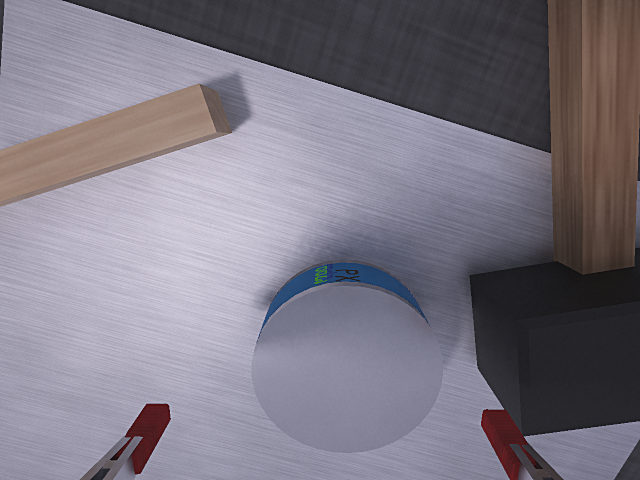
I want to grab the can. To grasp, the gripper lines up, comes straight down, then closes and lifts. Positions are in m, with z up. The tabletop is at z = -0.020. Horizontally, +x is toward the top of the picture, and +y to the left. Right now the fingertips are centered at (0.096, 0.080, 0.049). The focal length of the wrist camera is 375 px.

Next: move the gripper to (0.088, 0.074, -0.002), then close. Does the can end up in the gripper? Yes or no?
Yes

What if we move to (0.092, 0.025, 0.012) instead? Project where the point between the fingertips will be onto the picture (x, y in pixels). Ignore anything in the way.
(447, 365)

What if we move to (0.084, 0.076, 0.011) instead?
(334, 377)
